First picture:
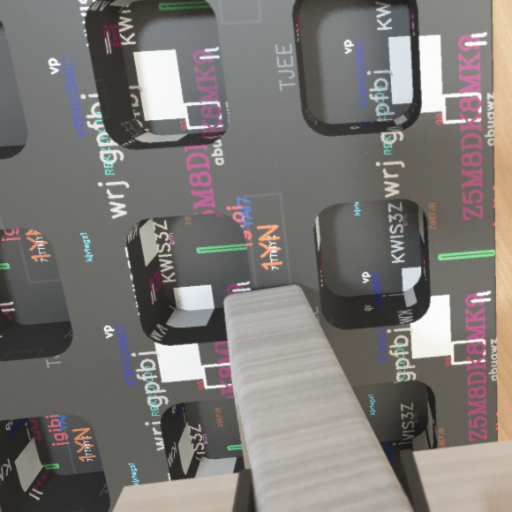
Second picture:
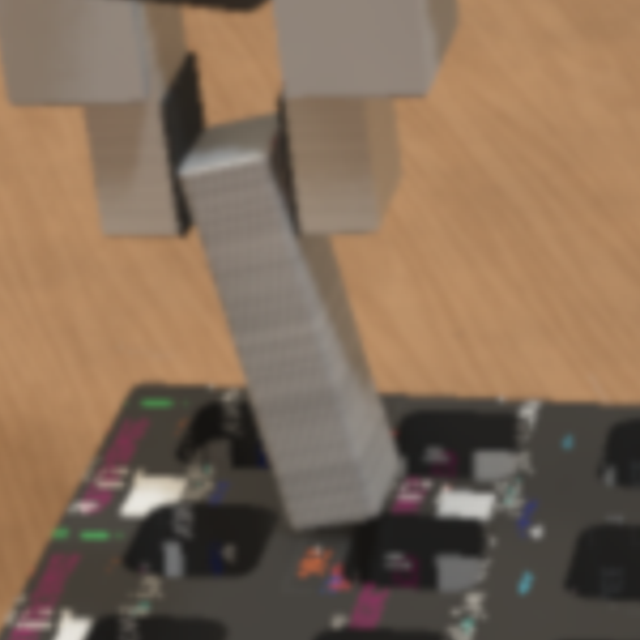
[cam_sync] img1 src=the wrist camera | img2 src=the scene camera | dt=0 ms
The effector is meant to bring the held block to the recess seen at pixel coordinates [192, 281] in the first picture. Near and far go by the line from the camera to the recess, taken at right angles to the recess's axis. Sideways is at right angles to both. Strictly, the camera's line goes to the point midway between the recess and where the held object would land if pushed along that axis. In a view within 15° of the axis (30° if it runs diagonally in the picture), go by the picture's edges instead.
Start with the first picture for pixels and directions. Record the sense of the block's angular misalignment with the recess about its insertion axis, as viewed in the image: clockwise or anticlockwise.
clockwise
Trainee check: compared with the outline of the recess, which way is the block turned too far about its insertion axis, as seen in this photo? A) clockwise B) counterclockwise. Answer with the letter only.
A
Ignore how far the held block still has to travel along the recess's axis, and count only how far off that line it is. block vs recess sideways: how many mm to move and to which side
18 mm, left
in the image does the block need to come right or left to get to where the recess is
left
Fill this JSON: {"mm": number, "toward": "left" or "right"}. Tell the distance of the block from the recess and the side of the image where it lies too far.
{"mm": 18, "toward": "right"}
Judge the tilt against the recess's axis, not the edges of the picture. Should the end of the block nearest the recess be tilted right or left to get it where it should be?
right
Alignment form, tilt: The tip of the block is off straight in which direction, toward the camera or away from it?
The tip is off straight by 7.6° away from the camera.
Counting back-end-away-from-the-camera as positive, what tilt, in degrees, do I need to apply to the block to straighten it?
7.6 degrees
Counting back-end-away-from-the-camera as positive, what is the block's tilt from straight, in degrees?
-7.6 degrees
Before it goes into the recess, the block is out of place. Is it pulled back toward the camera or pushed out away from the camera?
Pushed out
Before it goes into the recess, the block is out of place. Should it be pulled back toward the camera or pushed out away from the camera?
Pulled back
